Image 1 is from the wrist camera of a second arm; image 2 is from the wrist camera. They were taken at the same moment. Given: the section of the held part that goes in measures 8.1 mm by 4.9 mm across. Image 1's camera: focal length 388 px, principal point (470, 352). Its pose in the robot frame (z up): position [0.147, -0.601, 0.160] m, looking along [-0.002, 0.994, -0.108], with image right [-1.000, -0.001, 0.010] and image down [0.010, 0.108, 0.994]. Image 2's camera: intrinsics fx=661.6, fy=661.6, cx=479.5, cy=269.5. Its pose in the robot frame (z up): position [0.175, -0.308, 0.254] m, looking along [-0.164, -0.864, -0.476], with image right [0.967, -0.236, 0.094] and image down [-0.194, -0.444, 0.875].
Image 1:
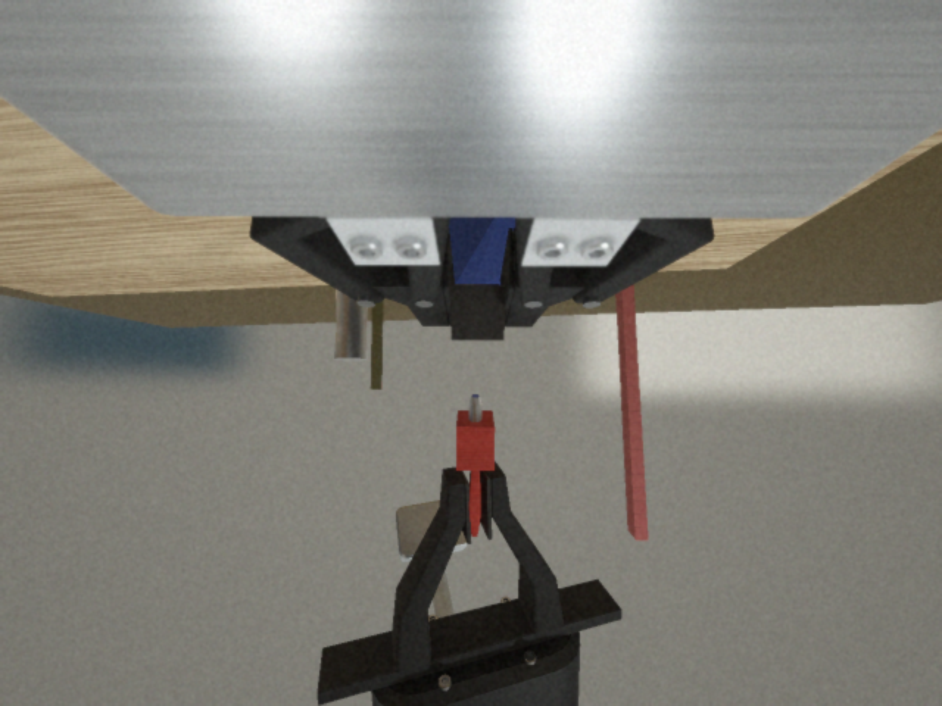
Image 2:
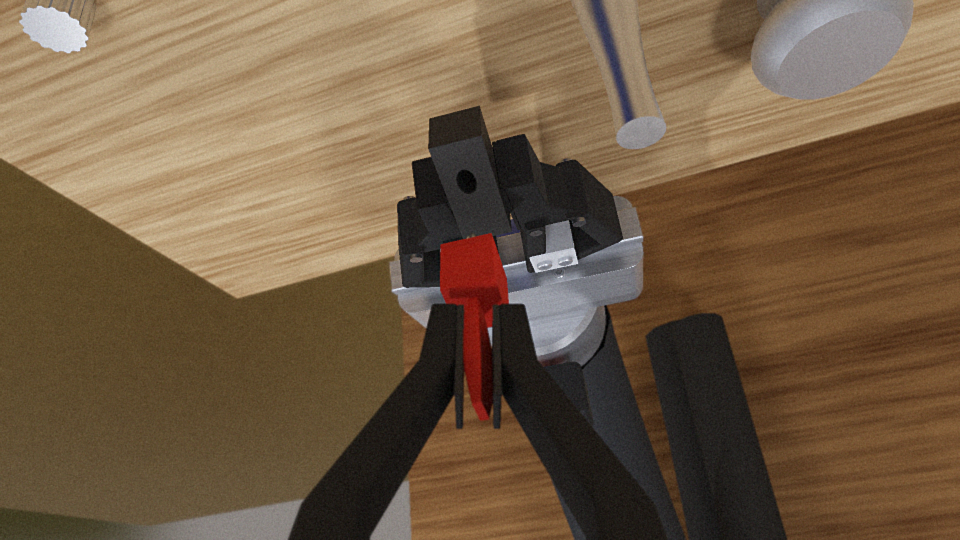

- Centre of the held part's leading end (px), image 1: (475, 395)
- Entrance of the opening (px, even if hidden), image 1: (478, 330)
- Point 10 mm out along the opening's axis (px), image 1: (478, 357)
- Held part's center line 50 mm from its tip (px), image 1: (474, 520)
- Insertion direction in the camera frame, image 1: [0.00, -0.98, -0.19]
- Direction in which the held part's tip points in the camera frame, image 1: [0.00, -0.98, -0.19]
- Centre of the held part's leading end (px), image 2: (473, 239)
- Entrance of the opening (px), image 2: (466, 181)
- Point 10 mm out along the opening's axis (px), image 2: (467, 203)
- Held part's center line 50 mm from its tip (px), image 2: (479, 392)
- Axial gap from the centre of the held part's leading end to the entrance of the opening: 23.7 mm
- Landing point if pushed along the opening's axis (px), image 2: (471, 186)
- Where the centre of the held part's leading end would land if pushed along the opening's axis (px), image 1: (475, 330)

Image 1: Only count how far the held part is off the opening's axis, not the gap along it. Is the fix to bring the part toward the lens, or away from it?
Away from the lens, 2.0 mm.

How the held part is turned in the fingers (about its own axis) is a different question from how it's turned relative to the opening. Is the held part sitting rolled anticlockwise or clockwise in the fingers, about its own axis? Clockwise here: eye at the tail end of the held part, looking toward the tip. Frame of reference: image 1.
Anticlockwise

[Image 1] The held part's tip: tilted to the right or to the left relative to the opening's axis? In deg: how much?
0.0°

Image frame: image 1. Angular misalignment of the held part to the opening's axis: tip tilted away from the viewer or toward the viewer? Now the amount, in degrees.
0.0°
